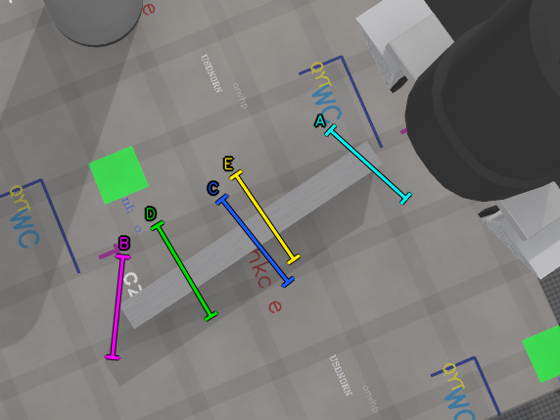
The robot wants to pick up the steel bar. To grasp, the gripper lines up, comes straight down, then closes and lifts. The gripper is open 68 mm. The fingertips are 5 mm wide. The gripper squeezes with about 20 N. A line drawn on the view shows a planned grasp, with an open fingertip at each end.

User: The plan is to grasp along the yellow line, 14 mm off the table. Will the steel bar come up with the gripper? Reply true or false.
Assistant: true
